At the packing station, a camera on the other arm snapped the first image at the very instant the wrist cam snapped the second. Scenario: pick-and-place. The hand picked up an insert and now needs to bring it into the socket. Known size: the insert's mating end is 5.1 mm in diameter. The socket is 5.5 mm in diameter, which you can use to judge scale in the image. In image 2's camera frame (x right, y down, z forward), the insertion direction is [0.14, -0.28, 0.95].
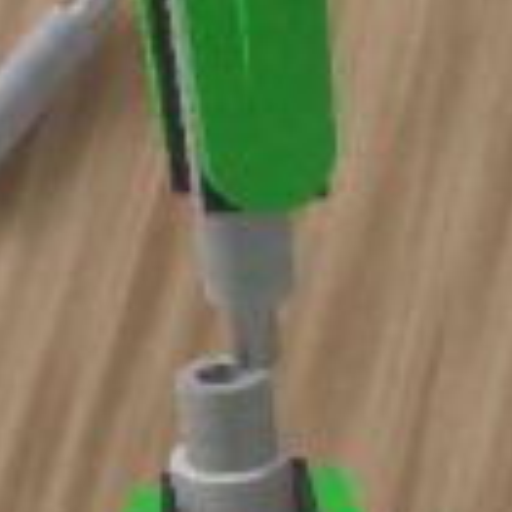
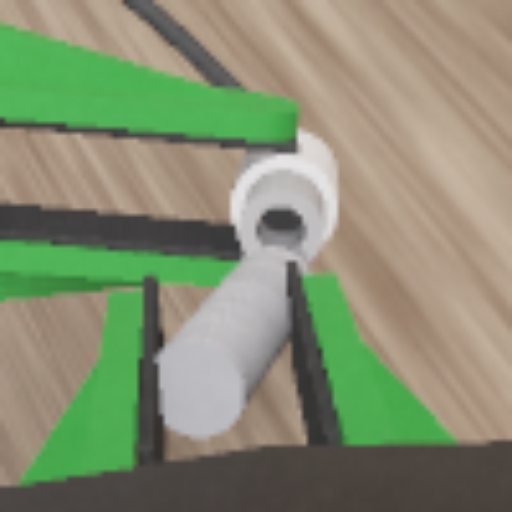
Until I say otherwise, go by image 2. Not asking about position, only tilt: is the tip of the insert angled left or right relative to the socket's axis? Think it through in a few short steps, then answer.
Tip at (289, 266)
30 mm back along its center line: (221, 355)
If it were straight, that would be at (278, 366)
The difference has a component of 57.8 px left
At about 10.61 px/mm, that's 57.8 / 10.61 = 5.4 mm
Its rear end leans asin(5.4 / 30) = 10° that way, so its tip points right
Answer: Right
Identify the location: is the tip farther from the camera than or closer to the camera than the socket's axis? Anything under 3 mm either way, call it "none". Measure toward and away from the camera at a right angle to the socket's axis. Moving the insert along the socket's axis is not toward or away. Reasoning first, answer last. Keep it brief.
Image 2: tip at (289, 266), socket at (280, 231)
Image 1: tip at (257, 357), socket at (222, 372)
Let g be the gap along the axis, d the offset away from image 2's camera, and s the offset to the right in image 2
s ≈ 1.5 mm
In image 2 it looks 3.8 mm out along the axis: 0.29 g + 0.96 d - 0.01 s = 3.8
In image 1 it looks 1.1 mm out along the axis: 0.92 g + 0.38 s = 1.1
Solving: g = 0.6 mm, d = 3.8 mm
Answer: Farther
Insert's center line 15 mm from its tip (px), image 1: (244, 226)
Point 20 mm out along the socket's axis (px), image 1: (200, 180)
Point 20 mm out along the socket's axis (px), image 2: (272, 289)
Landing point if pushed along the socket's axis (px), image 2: (289, 264)
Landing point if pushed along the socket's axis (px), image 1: (258, 362)
